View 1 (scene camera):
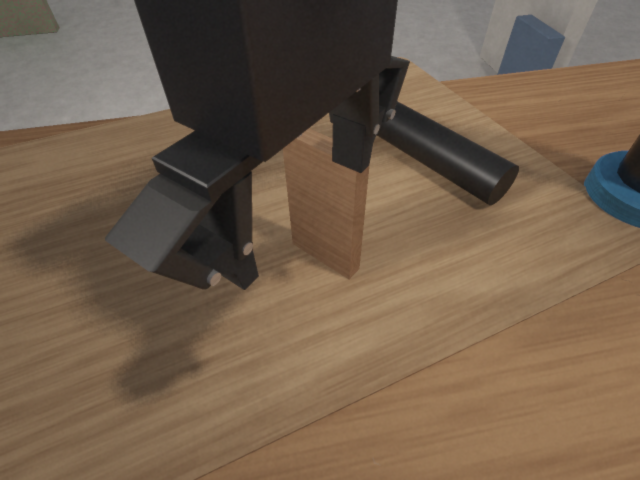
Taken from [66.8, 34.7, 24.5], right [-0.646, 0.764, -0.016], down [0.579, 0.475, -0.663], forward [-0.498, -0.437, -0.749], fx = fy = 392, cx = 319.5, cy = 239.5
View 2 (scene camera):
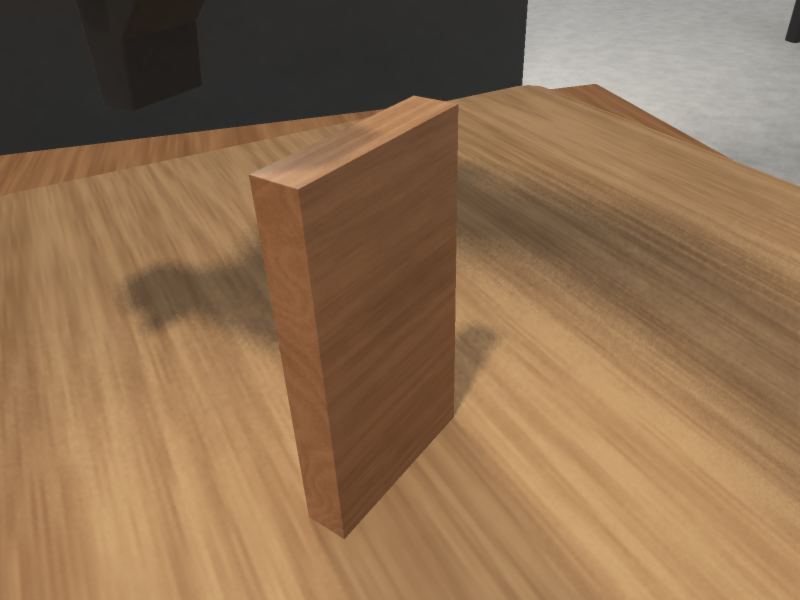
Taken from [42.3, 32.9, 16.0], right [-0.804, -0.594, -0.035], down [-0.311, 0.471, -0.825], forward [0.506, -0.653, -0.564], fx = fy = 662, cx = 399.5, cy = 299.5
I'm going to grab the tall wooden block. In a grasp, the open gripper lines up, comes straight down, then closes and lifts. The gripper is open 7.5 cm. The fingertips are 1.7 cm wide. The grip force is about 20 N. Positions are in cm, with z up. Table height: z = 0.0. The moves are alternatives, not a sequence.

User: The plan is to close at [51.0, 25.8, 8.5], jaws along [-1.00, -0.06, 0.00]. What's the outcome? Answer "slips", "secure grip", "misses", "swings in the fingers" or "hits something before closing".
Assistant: slips

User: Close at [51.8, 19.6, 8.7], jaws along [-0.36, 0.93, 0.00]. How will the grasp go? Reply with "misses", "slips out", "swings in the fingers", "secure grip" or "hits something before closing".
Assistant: hits something before closing

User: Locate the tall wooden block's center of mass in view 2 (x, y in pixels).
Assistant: [377, 327]
